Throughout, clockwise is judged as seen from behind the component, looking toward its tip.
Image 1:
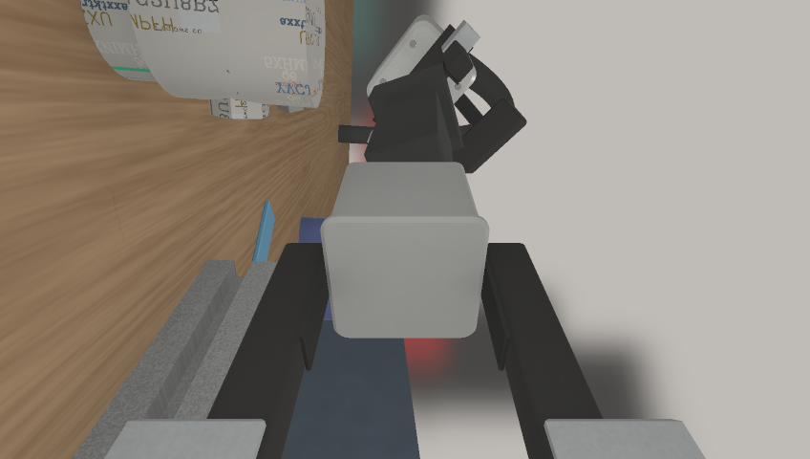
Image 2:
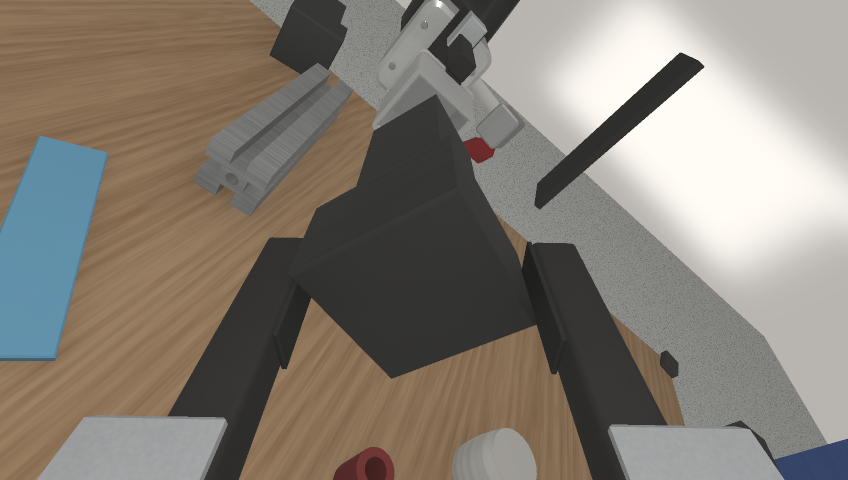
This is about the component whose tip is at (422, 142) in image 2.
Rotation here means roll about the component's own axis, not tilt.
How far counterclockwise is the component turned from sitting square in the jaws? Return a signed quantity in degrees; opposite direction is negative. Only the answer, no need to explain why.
31
